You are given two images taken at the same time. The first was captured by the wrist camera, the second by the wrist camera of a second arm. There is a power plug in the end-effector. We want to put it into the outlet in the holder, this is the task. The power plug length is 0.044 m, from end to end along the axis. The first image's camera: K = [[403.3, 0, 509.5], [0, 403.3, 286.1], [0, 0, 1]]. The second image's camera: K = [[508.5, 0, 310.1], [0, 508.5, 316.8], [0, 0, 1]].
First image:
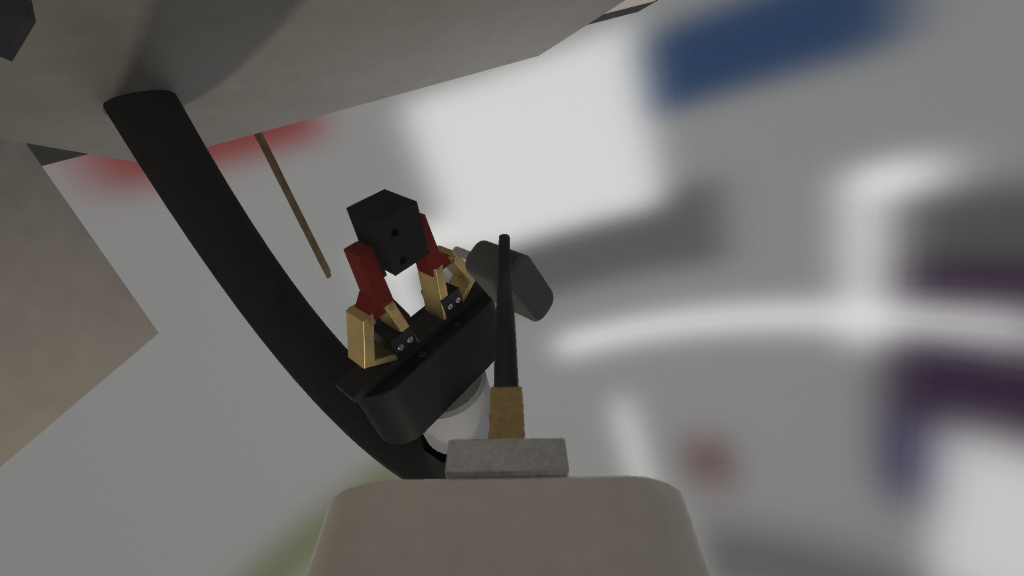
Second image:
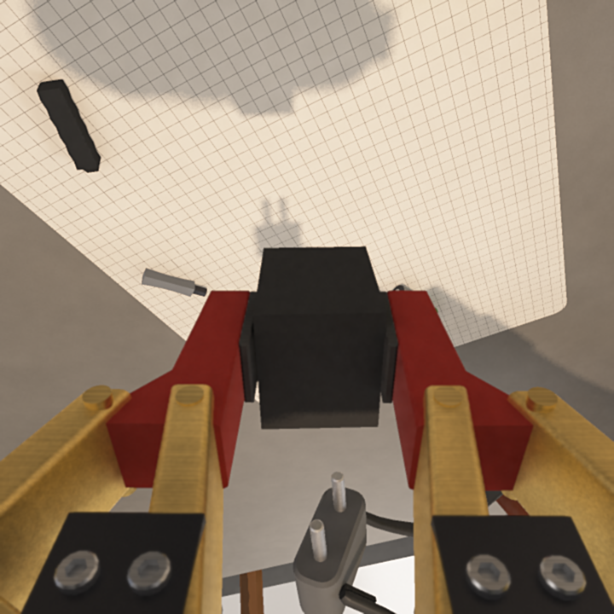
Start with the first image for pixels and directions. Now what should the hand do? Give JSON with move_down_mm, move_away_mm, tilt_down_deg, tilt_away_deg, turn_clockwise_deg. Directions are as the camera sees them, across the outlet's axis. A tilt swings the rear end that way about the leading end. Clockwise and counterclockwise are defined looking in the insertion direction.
{"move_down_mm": 7.2, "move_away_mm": 5.1, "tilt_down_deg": 1, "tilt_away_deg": 7, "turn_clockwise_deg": 24}

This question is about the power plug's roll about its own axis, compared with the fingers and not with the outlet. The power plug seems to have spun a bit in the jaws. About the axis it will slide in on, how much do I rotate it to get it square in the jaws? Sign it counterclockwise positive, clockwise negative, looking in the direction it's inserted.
-29°

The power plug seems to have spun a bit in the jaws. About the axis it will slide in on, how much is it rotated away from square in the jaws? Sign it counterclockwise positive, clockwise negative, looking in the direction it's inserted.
29°
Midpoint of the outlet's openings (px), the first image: [399, 246]
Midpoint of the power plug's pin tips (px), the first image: [465, 262]
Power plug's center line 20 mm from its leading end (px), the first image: [493, 274]
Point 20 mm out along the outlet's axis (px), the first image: [423, 258]
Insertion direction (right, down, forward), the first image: [-0.77, -0.36, 0.53]
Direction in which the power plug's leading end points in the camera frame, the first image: [-0.71, -0.31, 0.63]
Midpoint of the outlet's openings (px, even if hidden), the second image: [339, 386]
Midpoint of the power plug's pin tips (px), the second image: [327, 499]
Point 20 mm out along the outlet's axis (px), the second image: [337, 444]
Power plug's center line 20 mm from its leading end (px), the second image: [331, 534]
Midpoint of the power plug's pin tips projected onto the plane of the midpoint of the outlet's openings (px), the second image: [329, 366]
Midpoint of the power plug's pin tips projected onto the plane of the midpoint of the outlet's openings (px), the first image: [398, 231]
